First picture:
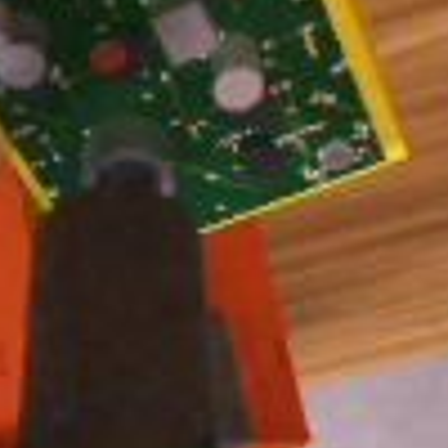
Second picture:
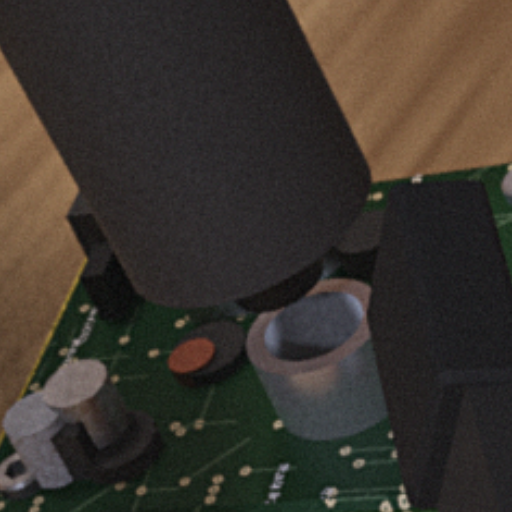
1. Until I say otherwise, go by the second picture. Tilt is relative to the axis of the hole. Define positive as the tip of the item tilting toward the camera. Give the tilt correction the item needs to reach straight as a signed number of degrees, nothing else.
-3
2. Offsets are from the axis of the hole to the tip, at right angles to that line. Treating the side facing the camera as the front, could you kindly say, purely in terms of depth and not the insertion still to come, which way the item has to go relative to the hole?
Toward the back
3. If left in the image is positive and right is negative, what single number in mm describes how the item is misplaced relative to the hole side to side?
+1.0 mm
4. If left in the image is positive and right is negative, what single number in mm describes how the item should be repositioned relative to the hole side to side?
-1.0 mm
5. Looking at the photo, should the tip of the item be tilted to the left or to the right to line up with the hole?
To the left.
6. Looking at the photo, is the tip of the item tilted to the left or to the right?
To the right.
